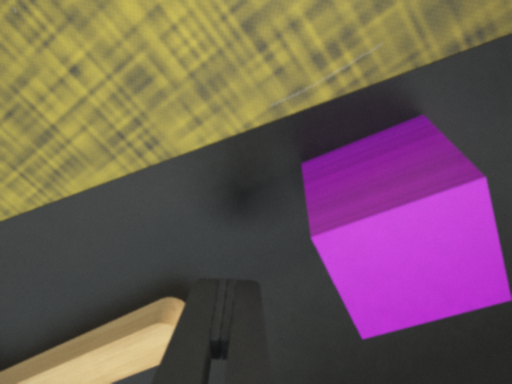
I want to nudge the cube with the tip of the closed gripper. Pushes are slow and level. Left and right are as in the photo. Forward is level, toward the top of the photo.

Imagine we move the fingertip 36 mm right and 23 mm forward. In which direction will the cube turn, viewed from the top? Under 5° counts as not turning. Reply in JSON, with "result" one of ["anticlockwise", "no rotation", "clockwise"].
{"result": "clockwise"}

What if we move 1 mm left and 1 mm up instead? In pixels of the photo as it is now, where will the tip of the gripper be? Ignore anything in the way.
(223, 290)
